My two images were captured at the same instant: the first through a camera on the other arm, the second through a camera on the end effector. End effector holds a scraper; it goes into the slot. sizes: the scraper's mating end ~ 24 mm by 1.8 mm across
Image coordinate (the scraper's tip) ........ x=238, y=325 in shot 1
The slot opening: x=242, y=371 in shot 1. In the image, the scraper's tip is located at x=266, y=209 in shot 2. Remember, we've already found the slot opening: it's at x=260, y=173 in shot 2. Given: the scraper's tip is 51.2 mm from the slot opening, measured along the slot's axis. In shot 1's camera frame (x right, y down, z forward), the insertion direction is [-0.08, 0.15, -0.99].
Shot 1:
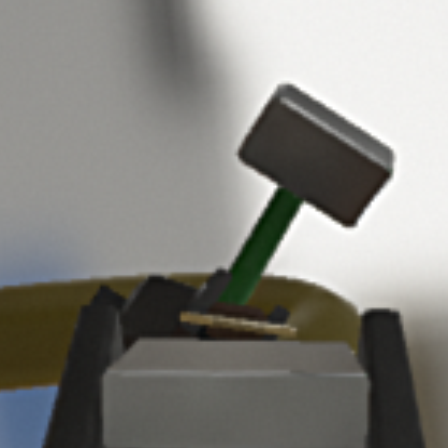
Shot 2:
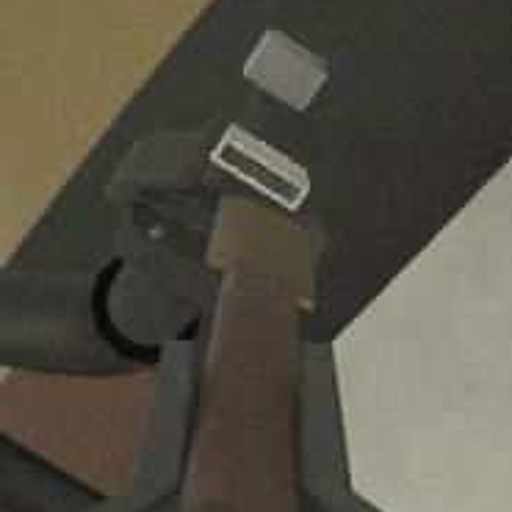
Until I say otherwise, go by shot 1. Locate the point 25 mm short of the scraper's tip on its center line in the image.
x=237, y=323
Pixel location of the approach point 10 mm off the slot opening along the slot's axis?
x=244, y=361
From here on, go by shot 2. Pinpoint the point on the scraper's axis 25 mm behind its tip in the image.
x=263, y=243
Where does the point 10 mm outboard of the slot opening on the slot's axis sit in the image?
x=259, y=179
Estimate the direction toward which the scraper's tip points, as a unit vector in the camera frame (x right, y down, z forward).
[0.10, -0.52, 0.85]
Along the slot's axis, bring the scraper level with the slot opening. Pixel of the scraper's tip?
x=268, y=174
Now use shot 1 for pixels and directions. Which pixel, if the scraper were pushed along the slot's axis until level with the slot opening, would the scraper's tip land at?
x=227, y=362
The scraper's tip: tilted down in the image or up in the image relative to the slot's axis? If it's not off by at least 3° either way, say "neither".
up
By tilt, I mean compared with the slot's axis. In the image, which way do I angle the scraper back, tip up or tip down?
Tip down
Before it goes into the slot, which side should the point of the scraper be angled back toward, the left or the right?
It should be angled back toward the left.
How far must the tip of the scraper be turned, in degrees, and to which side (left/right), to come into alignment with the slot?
2 degrees, left
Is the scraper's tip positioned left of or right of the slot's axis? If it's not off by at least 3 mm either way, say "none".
none
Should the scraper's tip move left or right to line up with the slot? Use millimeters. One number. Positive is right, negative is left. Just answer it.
2.2
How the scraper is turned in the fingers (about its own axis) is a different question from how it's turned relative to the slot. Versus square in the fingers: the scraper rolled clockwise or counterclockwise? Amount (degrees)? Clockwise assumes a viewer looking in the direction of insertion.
25° clockwise
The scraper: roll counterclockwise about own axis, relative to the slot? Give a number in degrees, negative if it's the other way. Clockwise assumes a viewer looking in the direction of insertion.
7
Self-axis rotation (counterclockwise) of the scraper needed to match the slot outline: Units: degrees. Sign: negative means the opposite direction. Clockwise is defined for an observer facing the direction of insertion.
-7
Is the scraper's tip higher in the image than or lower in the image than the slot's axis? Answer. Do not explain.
higher
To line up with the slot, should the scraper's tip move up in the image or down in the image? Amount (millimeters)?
1.3 mm down
